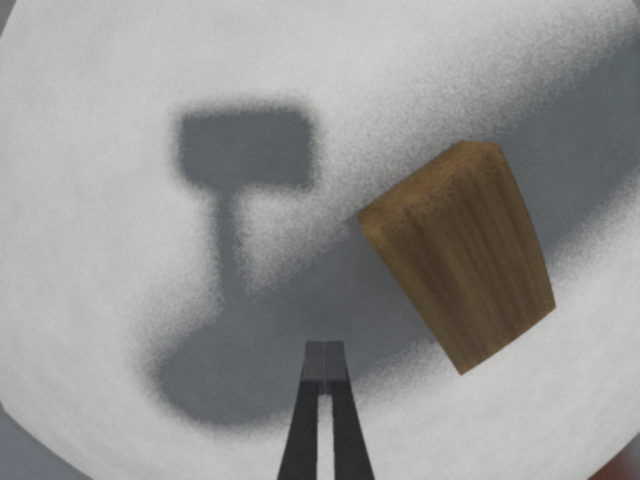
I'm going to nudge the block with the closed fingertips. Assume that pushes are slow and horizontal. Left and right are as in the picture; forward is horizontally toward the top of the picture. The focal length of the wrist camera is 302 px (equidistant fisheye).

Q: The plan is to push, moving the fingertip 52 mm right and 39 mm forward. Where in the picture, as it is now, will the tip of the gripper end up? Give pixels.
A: (445, 271)

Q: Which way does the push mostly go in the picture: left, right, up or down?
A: right

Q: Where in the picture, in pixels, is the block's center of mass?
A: (468, 264)

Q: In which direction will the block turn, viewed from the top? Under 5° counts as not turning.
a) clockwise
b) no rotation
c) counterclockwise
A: b

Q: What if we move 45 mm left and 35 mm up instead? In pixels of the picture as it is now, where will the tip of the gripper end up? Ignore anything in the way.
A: (210, 398)

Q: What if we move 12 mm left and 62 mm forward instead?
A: (295, 217)
